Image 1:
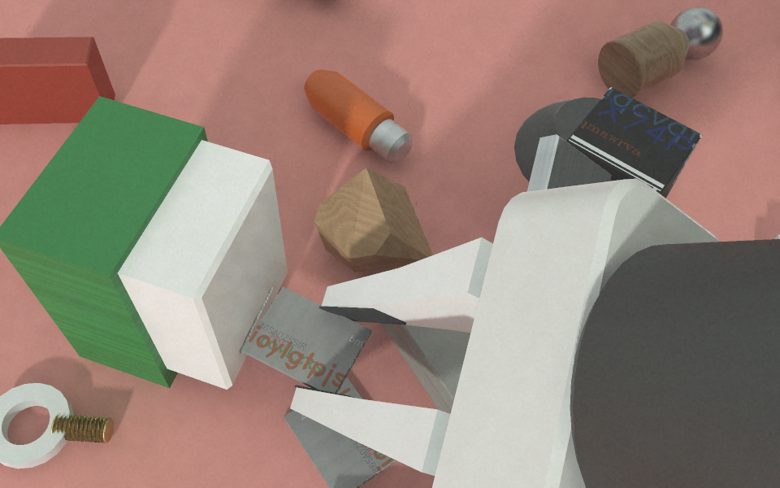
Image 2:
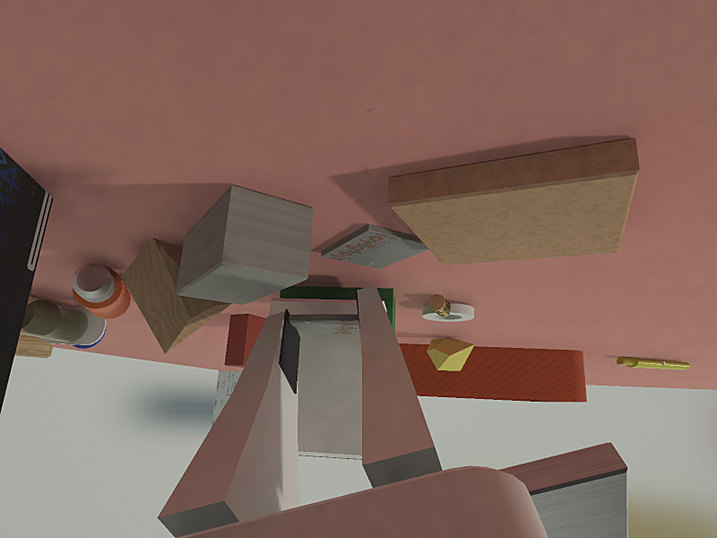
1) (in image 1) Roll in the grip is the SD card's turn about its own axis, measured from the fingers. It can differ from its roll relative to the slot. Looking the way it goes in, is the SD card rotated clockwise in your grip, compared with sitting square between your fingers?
Yes

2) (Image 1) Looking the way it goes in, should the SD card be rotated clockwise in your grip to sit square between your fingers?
No

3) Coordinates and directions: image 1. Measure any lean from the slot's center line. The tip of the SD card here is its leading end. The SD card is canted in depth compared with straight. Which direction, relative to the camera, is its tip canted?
Away from the camera

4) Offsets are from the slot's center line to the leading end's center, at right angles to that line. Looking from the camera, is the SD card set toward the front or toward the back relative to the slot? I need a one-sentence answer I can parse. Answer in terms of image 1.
It is set toward the front.

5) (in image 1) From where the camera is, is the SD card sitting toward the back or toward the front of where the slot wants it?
front

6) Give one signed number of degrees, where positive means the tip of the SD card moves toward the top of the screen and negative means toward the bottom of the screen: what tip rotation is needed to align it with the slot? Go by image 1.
-8

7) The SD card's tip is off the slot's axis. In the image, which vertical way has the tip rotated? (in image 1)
Up

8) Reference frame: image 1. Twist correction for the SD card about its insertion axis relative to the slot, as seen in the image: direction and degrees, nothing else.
clockwise 3°

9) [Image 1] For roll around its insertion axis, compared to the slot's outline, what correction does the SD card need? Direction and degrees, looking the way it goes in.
Clockwise 3°

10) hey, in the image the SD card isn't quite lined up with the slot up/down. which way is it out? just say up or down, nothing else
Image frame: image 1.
up

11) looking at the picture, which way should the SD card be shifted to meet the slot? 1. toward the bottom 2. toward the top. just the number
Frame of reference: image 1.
1

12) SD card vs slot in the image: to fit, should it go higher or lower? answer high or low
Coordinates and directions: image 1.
low
